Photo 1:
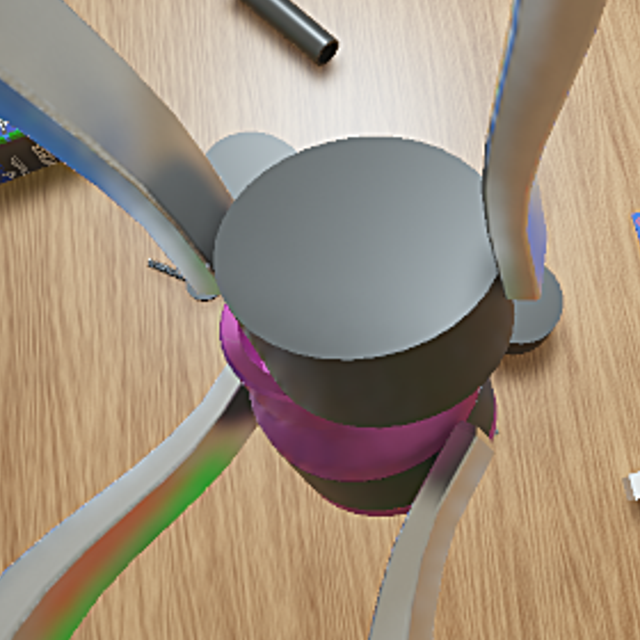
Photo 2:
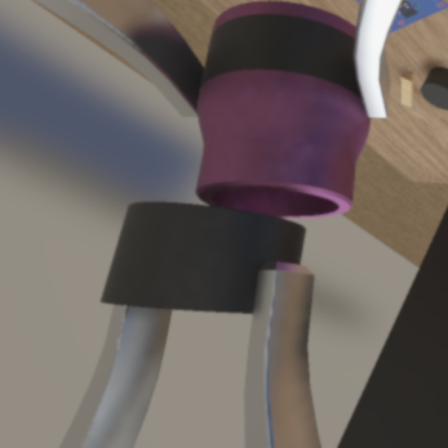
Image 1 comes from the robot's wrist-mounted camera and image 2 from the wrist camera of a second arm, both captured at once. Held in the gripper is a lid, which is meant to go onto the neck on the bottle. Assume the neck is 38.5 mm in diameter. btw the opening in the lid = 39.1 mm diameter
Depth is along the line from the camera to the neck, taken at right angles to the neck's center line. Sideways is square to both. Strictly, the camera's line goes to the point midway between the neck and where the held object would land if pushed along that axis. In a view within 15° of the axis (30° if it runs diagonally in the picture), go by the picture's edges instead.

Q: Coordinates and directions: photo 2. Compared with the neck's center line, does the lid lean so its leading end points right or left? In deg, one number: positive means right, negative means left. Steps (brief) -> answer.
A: Leading end at (223, 218)
20 mm back along its center line: (204, 299)
If it were straight, that would be at (209, 299)
The difference has a component of 5.1 px left
At about 4.53 px/mm, that's 5.1 / 4.53 = 1.1 mm
Its tail end leans asin(1.1 / 20) = 3° that way, so its leading end points right
Answer: +3

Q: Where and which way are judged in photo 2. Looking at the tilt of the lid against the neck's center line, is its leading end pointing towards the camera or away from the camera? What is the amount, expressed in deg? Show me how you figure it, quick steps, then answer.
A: If it were straight, the lid would be seen about 80° from end-on
It's seen about 83° from end-on
Its tail end leans 83 - 80 = 3° away from the camera, so its leading end points towards the camera
Answer: 3° towards

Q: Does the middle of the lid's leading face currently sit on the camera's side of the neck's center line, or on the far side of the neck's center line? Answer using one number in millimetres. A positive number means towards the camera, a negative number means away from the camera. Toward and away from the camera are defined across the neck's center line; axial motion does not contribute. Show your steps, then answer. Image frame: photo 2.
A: Photo 2: leading end at (223, 218), neck at (277, 204)
Photo 1: leading end at (391, 318), neck at (328, 305)
Let g be the gap along the axis, d the offset away from photo 2's camera, and s the offset to the right in photo 2
s ≈ -12.4 mm
In photo 2 it looks 4.9 mm out along the axis: 0.98 g + 0.22 d + 0.01 s = 4.9
In photo 1 it looks 7.8 mm across the axis (right is positive): 0.99 d - 0.12 s = 7.8
Solving: g = 3.7 mm, d = 6.4 mm
Answer: -6.4
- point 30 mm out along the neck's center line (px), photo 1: (261, 191)
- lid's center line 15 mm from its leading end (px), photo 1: (373, 265)
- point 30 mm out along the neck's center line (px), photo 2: (261, 326)
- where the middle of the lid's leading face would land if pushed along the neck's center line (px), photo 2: (225, 204)
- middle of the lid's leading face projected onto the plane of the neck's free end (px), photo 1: (396, 329)
